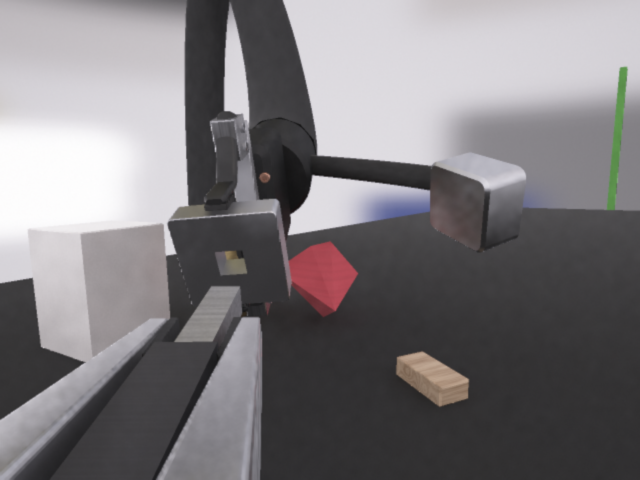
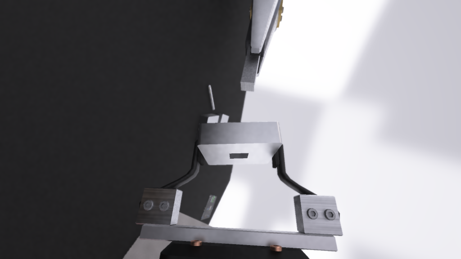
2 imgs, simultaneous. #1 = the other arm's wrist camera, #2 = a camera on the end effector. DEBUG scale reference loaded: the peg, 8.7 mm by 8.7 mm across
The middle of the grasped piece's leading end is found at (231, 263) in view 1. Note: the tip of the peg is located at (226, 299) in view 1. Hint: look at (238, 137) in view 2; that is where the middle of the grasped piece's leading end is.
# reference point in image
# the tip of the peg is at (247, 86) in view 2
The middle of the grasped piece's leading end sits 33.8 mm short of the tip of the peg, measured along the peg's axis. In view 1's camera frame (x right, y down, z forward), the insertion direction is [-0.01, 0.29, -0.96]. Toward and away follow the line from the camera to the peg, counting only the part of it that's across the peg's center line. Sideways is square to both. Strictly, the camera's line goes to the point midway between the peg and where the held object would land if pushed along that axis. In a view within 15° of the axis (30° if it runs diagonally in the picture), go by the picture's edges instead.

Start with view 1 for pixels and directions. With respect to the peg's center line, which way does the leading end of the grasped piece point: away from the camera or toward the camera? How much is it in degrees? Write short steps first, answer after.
Leading end at (231, 263)
10 mm back along its center line: (236, 249)
If it were straight, that would be at (236, 254)
The difference has a component of 4.2 px toward the camera
At about 2.29 px/mm, that's 4.2 / 2.29 = 1.8 mm
Its tail end leans asin(1.8 / 10) = 10° that way, so its leading end points away from the camera
=> Away, 10 deg

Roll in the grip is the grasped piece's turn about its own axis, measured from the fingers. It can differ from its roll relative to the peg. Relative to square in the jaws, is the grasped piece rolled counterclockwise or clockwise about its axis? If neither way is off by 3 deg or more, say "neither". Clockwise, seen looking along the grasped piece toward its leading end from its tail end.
neither

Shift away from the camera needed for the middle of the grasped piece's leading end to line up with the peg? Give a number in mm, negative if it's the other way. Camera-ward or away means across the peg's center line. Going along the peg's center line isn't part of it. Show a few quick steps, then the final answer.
View 1: leading end at (231, 263), peg at (226, 299)
View 2: leading end at (238, 137), peg at (247, 86)
Let g be the gap along the axis, d the offset away from view 1's camera, and s the offset to the right in view 1
s ≈ -5.0 mm
In view 1 it looks 13.1 mm out along the axis: 0.48 g - 0.88 d - 0.04 s = 13.1
In view 2 it looks 30.3 mm out along the axis: 0.78 g + 0.4 d - 0.48 s = 30.3
Solving: g = 33.8 mm, d = 3.8 mm
=> -3.8

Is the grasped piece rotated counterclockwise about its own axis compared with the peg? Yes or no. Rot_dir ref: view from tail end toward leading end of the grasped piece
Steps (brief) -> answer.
Across its leading end, its midline runs from (179, 266) to (283, 259)
Matched to the peg, that would run from (178, 263) to (283, 262)
So it's rolled about 4° clockwise
=> No

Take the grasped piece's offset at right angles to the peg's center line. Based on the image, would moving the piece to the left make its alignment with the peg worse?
Yes

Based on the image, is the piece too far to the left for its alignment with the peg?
Yes
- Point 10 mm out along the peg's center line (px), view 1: (233, 286)
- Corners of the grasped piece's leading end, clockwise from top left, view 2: (198, 123), (279, 120), (265, 147), (209, 149)
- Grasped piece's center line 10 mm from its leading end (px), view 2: (238, 153)
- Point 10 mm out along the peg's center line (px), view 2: (244, 99)
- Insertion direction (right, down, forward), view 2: [0.20, -0.90, 0.40]
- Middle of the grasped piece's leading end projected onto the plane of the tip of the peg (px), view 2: (246, 92)
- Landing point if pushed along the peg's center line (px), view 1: (206, 301)

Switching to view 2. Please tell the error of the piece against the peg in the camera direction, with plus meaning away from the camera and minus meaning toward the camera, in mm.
+6.2 mm

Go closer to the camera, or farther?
Closer.
